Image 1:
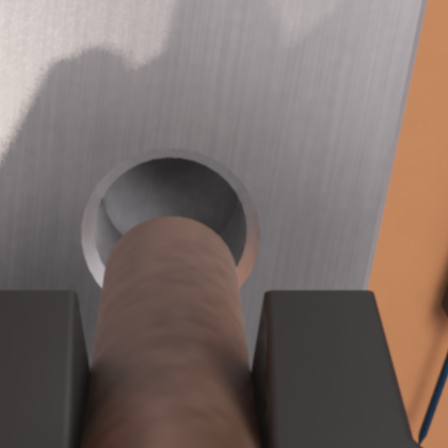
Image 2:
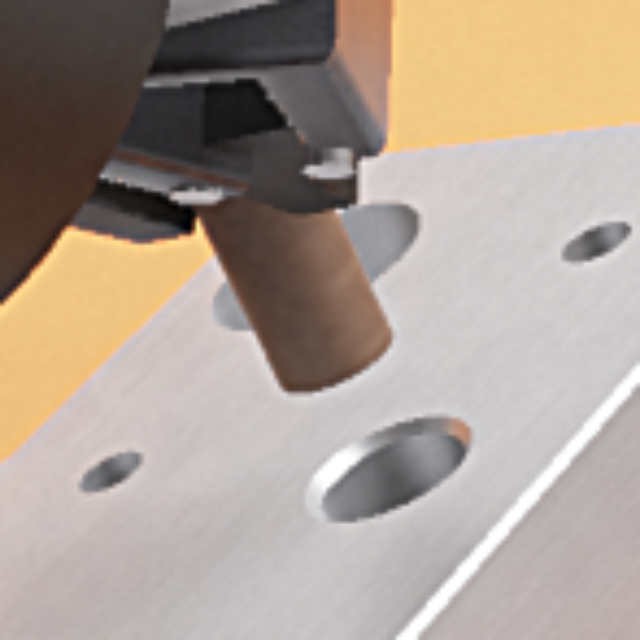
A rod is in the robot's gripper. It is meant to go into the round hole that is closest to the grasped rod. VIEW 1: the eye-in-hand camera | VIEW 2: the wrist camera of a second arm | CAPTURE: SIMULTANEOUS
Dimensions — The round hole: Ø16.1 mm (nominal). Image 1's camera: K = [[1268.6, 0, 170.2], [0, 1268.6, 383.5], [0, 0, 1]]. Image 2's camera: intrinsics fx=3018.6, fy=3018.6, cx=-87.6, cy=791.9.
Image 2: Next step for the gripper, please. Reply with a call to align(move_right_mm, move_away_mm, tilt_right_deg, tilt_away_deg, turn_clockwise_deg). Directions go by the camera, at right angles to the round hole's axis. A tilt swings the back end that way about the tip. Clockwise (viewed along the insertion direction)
align(-0.1, -0.1, 0, 0, 0)
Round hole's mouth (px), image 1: (170, 236)
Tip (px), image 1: (170, 280)
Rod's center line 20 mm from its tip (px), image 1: (170, 366)
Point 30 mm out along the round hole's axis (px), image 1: (170, 349)
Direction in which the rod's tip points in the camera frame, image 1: [0.00, -0.42, 0.91]
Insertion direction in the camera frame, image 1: [0.00, -0.42, 0.91]
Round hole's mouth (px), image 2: (388, 468)
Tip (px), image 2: (335, 358)
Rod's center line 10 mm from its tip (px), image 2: (296, 275)
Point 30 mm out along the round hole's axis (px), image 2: (270, 223)
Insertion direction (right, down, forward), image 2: [0.46, 0.76, 0.45]
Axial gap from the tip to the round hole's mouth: 13.8 mm
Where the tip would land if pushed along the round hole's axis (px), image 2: (388, 467)
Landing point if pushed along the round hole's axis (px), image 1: (170, 234)

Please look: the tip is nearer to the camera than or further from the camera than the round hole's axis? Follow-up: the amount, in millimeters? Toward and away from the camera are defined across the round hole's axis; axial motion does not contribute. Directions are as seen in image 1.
0.1 mm nearer
